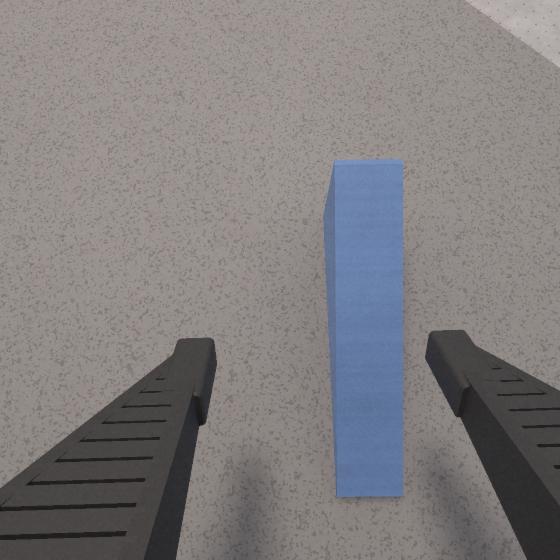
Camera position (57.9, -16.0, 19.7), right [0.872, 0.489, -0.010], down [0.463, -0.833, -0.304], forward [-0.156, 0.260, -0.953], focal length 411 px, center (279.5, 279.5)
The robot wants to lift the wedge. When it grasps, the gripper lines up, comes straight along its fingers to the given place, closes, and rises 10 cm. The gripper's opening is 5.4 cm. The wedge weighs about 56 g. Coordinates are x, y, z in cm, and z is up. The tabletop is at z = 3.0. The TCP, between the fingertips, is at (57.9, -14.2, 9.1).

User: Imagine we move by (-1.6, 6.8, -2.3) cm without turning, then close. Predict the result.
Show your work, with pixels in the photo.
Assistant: Open fingertips: (287, 173) and (438, 168)
Their height above the table: 3.8 cm
Way in: clear.
The fingers overlap it by 0.8 cm from their tips.
Width at the pads: 2.3 cm
Once gripped, the pads press on it head-on.
Weight: about 56 g
Center of mass: (361, 292)
The pads can hold that.
Answer: It's held firmly, and lifts cleanly.
